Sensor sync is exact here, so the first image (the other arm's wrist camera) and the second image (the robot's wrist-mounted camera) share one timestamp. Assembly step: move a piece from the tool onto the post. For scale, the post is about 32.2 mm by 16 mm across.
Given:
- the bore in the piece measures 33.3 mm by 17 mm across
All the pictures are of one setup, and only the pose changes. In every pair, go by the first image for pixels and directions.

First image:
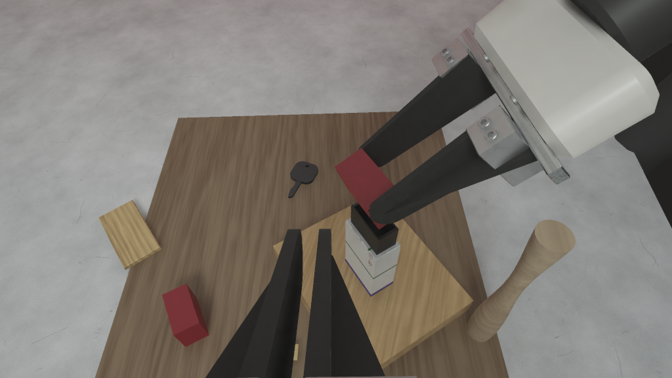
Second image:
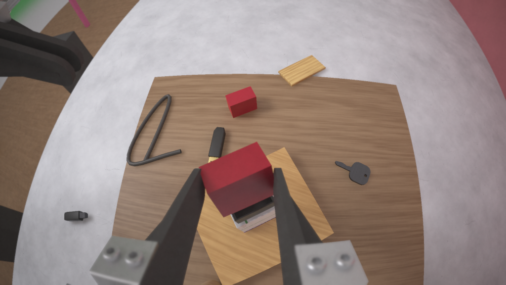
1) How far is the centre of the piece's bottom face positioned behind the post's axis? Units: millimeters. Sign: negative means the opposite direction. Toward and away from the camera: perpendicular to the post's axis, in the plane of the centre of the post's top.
-2
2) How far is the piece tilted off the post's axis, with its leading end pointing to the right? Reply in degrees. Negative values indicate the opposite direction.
14.9
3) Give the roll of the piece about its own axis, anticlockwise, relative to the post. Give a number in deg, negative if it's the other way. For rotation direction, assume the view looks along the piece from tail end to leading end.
-1.3

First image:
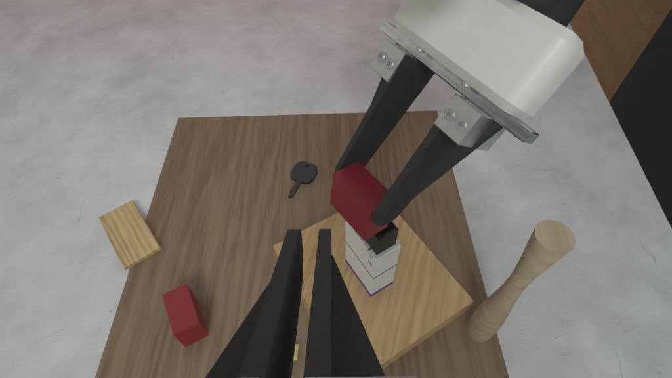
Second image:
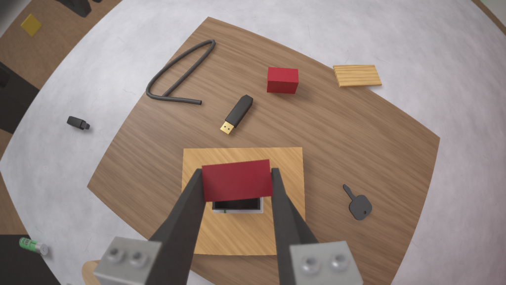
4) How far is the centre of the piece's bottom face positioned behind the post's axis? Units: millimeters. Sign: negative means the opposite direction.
-4
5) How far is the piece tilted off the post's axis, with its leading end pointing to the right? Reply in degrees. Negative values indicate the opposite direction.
-5.4
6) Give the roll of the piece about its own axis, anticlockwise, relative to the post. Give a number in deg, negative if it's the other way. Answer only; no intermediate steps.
5.2

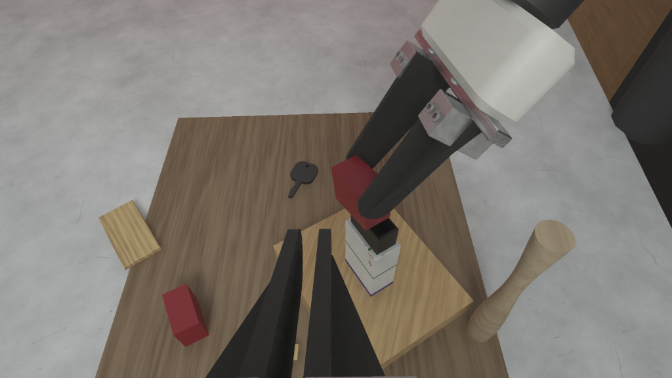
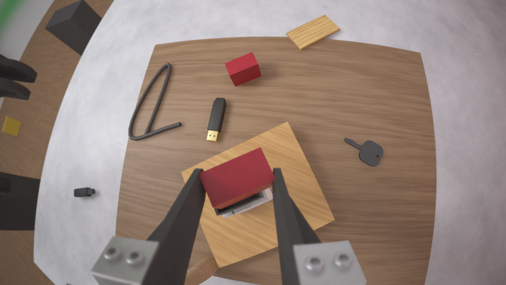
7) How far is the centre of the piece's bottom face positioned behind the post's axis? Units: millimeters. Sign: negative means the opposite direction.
3
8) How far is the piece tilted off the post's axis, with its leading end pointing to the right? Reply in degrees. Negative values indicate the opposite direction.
6.3
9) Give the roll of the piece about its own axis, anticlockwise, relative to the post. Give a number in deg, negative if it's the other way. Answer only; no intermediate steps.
0.8

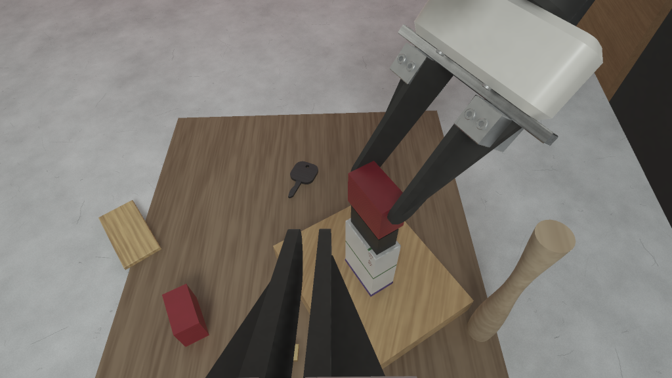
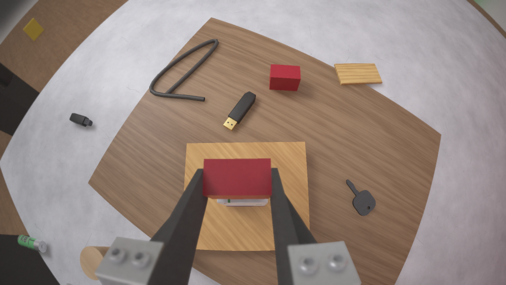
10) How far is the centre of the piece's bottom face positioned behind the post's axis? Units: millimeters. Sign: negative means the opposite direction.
0
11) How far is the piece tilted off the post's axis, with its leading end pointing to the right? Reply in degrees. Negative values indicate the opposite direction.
0.0
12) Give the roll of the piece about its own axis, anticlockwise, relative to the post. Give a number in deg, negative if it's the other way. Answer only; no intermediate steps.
0.0
